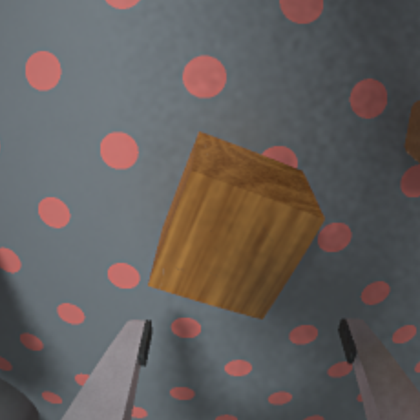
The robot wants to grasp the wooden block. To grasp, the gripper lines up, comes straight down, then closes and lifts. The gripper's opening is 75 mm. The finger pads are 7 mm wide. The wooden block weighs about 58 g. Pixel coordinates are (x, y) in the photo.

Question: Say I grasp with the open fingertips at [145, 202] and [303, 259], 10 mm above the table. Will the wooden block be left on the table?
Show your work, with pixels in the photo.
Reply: Way in: clear.
The fingers overlap it by 31 mm from their tips.
Width at the pads: 47 mm
Once gripped, the pads press on it head-on.
Weight: about 58 g
Center of mass: [230, 224], 9 mm horizontally from the middle of where it's gripped
The pads can hold that.
Answer: No.
